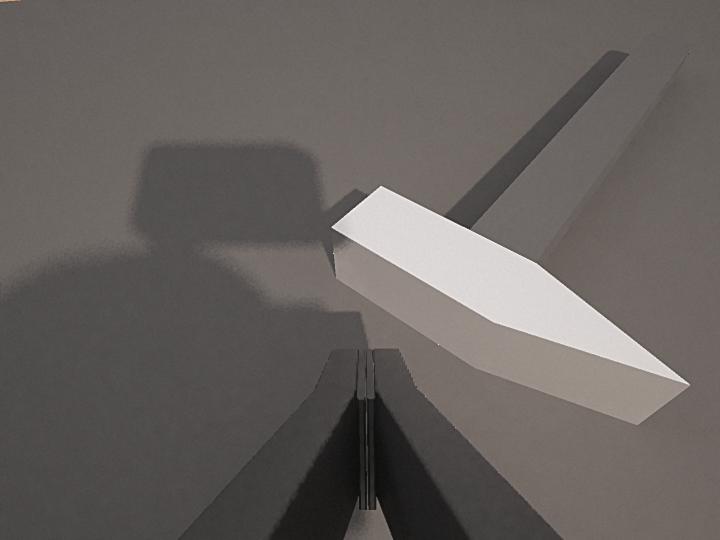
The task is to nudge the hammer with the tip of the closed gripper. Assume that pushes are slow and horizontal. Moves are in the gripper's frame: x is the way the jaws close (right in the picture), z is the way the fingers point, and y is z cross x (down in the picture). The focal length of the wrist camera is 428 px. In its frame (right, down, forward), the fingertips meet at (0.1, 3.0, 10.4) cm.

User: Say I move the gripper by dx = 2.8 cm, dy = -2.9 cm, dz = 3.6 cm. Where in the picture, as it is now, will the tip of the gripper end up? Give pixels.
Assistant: (454, 251)

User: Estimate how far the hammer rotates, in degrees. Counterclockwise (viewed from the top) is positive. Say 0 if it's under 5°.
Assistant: -8

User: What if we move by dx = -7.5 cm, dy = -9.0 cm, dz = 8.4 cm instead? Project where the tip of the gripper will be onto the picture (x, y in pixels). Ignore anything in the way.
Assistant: (173, 87)

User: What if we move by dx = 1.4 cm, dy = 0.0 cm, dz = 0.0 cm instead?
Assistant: (425, 394)

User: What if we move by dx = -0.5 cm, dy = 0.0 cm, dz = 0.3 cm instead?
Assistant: (343, 390)

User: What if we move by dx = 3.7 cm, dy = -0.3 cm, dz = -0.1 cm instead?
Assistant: (521, 384)

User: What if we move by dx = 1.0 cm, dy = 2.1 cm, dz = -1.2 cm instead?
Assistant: (410, 506)
